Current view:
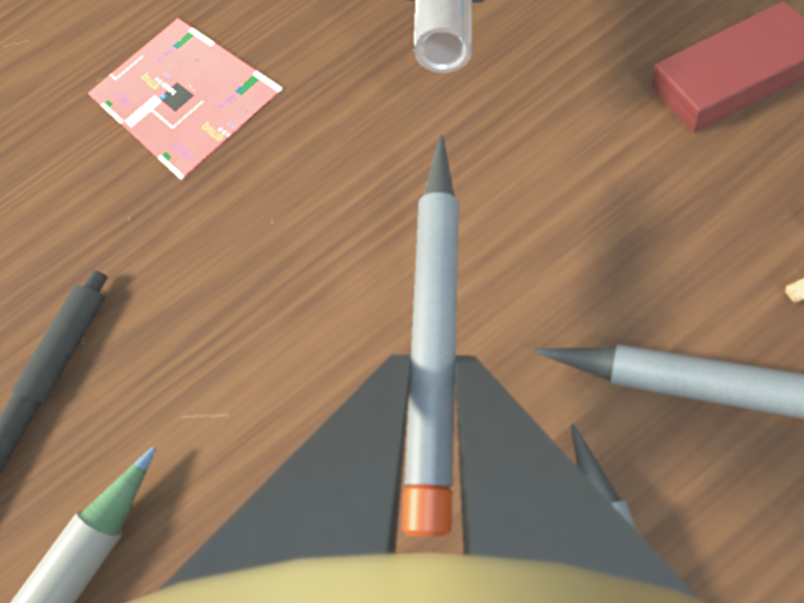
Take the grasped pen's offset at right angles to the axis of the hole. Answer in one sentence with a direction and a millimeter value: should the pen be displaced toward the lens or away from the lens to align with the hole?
It should be displaced 4.1 mm toward the lens.

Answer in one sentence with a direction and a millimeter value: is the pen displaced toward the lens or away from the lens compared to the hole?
It is displaced 4.1 mm away from the lens.
